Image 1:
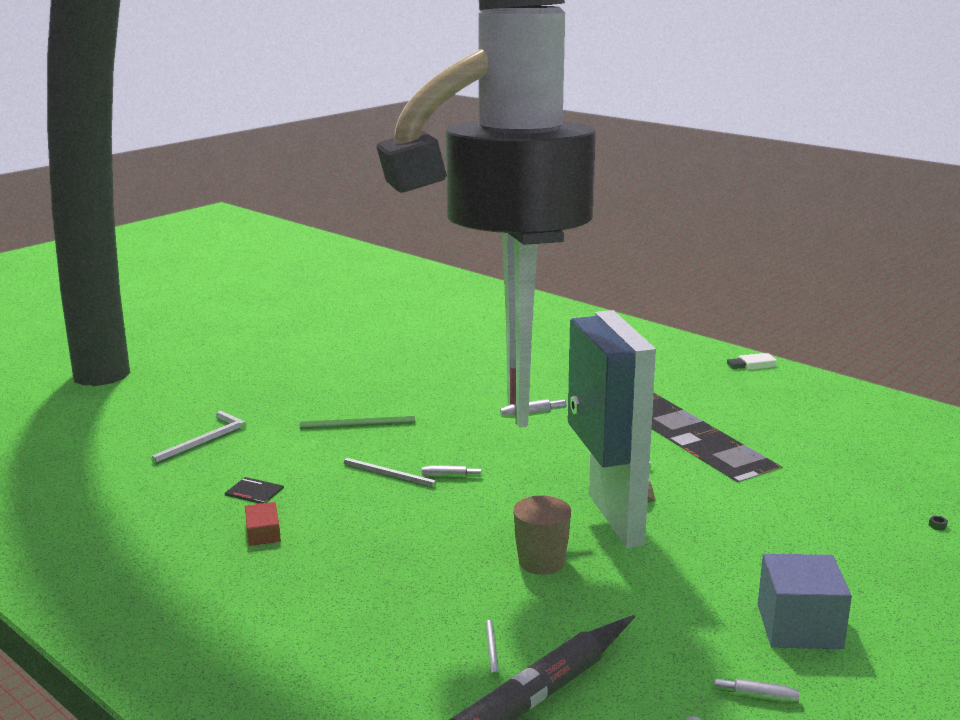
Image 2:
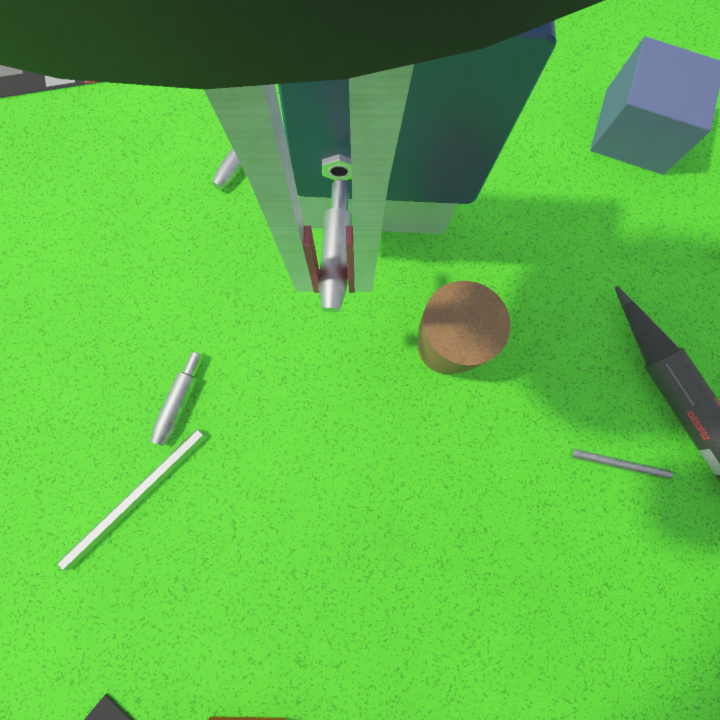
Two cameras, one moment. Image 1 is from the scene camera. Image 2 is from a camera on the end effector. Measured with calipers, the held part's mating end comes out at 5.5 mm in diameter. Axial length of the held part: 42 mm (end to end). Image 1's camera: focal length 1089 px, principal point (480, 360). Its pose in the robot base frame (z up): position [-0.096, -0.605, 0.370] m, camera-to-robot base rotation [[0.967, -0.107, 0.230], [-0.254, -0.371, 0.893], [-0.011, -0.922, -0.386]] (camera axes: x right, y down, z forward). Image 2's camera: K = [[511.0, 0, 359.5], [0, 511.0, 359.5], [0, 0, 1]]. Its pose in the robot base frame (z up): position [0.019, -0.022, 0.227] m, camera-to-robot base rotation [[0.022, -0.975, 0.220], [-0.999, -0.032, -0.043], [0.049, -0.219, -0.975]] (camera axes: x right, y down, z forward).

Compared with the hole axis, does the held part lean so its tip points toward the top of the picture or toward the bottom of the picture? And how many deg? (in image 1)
Up, 1°
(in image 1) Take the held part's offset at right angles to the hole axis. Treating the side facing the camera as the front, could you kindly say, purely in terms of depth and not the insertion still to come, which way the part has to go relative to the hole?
Toward the back
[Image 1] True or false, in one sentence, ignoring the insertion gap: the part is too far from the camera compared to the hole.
False, it is not too far from the camera.
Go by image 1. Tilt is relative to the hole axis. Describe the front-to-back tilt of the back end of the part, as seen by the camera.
Leaning away from the camera
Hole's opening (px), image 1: (573, 405)
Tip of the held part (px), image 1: (565, 403)
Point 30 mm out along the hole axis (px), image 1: (527, 411)
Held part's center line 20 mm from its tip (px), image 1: (534, 408)
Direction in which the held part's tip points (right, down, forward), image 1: [0.98, -0.14, 0.17]
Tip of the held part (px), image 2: (341, 182)
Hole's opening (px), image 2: (339, 171)
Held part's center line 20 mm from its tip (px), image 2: (336, 242)
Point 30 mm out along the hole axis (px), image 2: (336, 258)
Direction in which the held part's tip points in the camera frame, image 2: [0.07, -0.98, 0.17]
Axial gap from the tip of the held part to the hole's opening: 0.0052 m
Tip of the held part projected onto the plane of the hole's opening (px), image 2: (341, 167)
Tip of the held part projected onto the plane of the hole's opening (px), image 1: (573, 402)
